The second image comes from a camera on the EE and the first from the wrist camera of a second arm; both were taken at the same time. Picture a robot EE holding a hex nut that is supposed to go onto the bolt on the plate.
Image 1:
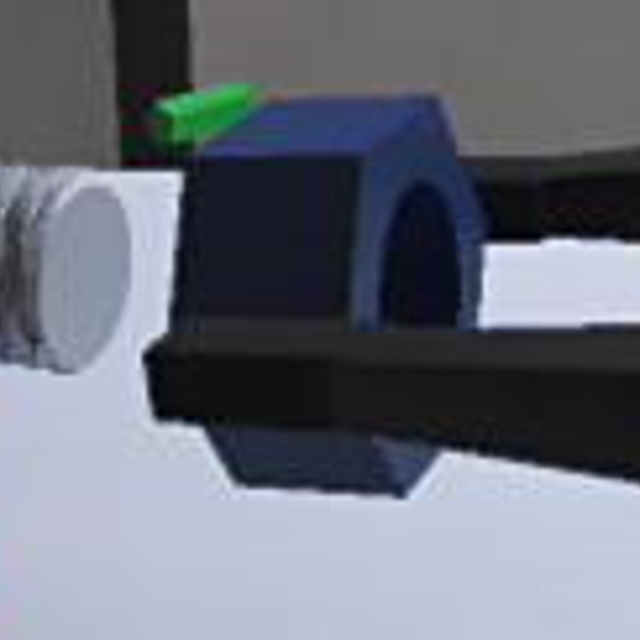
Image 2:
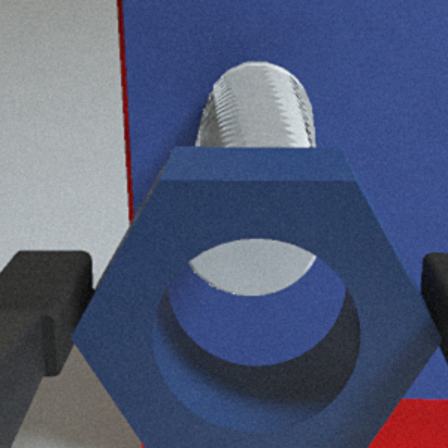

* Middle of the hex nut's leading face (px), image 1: [250, 290]
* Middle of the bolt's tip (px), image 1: [87, 276]
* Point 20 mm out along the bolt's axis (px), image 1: [243, 299]
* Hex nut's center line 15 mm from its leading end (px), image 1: [375, 293]
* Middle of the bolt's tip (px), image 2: [250, 232]
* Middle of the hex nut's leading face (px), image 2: [256, 283]
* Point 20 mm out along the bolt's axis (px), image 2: [246, 287]
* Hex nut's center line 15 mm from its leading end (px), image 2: [256, 322]
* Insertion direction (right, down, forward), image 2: [0.02, -0.43, 0.90]
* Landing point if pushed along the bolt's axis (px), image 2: [259, 229]
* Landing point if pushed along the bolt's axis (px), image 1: [93, 267]
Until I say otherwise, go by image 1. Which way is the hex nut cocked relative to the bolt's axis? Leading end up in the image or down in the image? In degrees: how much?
7° down
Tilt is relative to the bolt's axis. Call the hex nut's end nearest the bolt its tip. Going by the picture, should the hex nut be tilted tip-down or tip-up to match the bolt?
tip-up
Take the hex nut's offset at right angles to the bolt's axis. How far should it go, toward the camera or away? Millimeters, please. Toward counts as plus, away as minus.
+1 mm
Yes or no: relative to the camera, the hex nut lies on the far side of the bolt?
Yes
